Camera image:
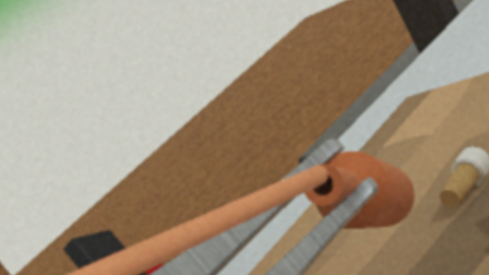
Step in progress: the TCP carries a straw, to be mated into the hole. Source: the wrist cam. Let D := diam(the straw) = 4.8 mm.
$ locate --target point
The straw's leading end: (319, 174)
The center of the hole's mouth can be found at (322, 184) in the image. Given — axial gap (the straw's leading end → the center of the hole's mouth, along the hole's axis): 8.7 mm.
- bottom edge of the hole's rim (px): (322, 195)
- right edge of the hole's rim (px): (333, 184)
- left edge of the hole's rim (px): (312, 184)
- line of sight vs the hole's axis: 12°
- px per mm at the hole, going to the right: 3.7
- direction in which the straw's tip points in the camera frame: [0.47, -0.34, 0.82]
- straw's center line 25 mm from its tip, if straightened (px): (295, 169)
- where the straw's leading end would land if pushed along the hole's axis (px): (325, 176)
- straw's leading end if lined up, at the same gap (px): (315, 183)
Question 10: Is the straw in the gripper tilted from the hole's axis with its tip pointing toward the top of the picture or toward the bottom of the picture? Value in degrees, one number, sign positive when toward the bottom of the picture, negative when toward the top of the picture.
-13
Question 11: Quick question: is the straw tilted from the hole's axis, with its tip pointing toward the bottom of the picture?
no
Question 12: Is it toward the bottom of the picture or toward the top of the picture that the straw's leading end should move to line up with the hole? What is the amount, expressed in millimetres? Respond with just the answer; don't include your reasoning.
2.1 mm down
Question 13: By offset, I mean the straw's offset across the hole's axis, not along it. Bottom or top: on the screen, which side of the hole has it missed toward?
top
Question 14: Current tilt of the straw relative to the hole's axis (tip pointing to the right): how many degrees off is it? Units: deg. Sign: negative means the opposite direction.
+11
